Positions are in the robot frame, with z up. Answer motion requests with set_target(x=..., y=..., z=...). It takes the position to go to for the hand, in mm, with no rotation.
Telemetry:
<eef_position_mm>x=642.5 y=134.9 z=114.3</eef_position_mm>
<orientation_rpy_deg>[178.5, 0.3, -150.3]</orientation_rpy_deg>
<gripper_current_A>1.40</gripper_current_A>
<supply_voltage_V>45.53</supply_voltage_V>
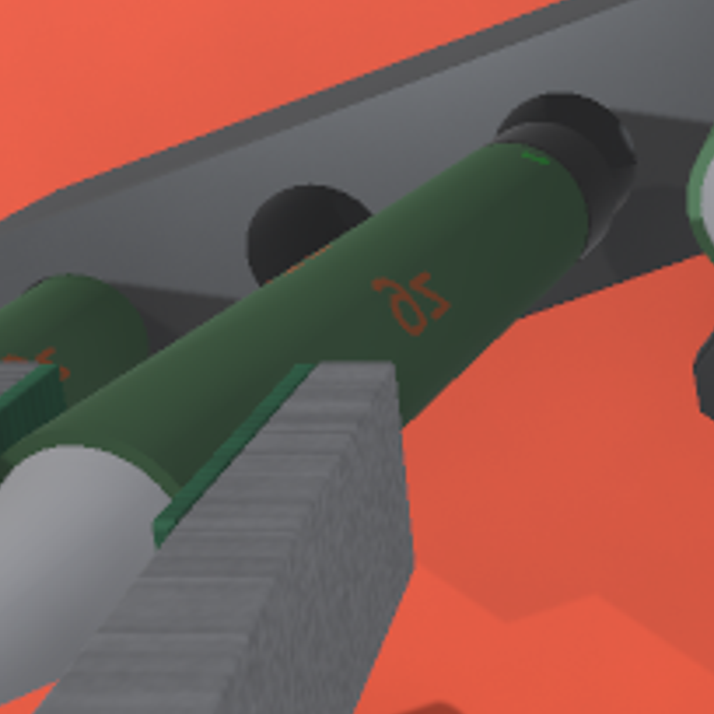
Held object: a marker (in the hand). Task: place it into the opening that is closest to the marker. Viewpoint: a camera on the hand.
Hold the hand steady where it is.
set_target(x=642.5, y=134.9, z=114.3)
